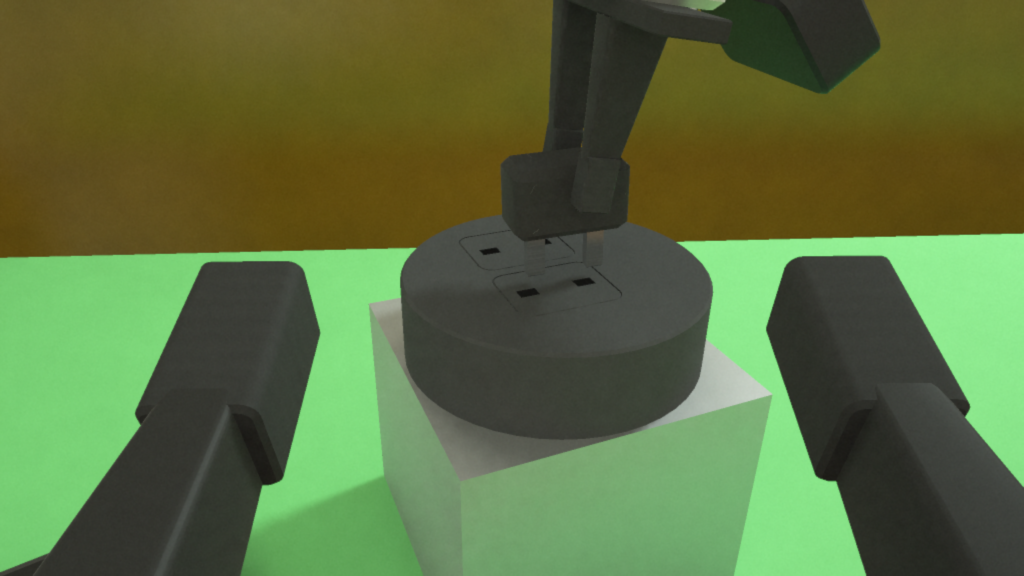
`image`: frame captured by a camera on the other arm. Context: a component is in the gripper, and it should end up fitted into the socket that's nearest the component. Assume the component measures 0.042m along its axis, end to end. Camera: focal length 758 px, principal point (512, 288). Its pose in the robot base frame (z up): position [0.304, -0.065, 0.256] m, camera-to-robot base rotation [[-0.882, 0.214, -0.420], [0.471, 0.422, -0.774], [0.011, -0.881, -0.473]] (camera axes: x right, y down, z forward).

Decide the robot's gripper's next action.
Swing the component's top 2° right, pivoting on its bottom. Twist it 7° counterclockwise, as seen from its top. Shift the component 2.4 mm left and 7.2 mm towards the camera. Then guide it straight in.
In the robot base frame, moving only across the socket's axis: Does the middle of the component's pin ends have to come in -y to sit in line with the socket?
No
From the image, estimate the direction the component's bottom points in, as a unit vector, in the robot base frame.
[-0.04, 0.01, -1.00]
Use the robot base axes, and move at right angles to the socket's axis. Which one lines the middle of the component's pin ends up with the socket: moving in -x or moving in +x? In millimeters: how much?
5.9 mm +x
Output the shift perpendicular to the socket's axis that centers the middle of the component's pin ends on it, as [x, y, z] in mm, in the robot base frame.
[5.9, 4.7, 0.0]
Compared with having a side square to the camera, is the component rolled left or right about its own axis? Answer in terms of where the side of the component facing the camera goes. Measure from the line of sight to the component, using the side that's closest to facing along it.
Right
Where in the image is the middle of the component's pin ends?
(563, 269)
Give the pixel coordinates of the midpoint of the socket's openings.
(556, 287)
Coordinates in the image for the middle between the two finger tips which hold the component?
(572, 190)
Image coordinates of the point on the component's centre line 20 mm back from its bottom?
(564, 217)
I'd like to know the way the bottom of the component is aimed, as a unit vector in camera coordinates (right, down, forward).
[0.03, 0.88, 0.48]
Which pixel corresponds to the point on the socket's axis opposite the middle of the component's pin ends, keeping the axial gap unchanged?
(556, 277)
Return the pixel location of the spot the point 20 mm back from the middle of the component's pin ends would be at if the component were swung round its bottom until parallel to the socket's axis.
(566, 217)
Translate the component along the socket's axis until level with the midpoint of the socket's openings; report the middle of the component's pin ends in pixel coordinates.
(563, 278)
